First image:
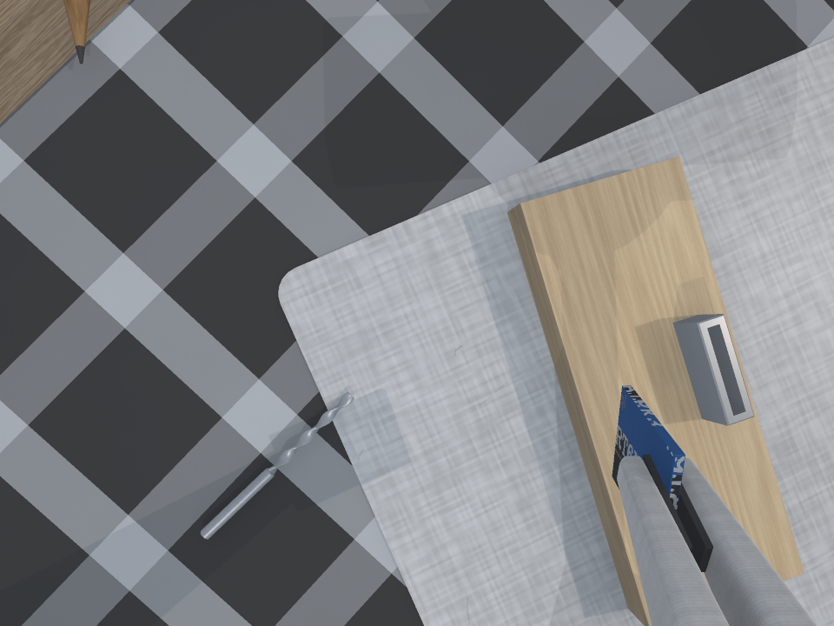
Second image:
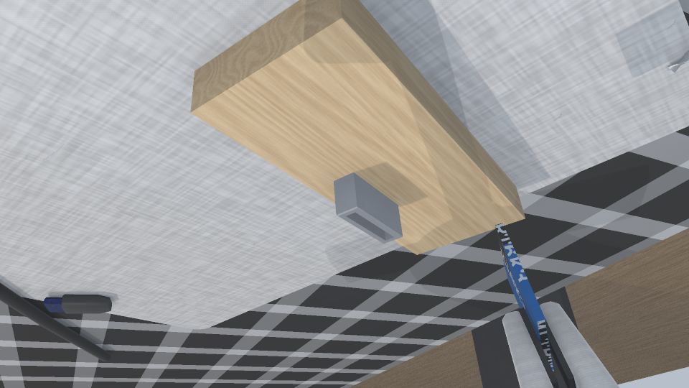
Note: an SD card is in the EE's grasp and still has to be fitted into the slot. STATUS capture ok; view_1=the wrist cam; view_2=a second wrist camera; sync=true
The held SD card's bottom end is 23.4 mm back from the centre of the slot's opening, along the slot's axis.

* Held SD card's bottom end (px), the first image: (621, 431)
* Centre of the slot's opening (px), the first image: (726, 369)
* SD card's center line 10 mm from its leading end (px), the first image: (634, 452)
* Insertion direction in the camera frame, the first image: [-0.11, 0.02, 0.99]
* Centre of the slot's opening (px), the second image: (371, 227)
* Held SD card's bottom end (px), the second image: (504, 251)
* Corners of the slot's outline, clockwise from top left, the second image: (345, 216), (355, 212), (394, 237), (385, 240)
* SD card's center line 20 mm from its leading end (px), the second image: (528, 307)
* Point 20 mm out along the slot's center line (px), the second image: (377, 281)
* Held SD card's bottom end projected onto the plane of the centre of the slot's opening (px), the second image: (487, 183)
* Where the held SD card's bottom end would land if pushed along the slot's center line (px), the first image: (585, 417)
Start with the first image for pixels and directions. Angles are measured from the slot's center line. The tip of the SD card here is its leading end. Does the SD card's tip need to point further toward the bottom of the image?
Yes
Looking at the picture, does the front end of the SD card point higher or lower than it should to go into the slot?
higher
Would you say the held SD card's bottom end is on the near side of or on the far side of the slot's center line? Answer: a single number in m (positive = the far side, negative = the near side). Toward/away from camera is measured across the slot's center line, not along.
-0.037
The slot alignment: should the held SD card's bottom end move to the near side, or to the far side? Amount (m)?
0.037 m to the far side
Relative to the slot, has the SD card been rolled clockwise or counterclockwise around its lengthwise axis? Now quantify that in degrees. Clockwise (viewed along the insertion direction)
17° clockwise
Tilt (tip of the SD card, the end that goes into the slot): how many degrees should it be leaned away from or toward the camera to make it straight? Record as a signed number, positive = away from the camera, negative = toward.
-2°
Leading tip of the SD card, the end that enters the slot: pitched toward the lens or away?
Away
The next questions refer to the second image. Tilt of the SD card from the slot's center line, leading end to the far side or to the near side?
Far side
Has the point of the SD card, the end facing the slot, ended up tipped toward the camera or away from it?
Away from it
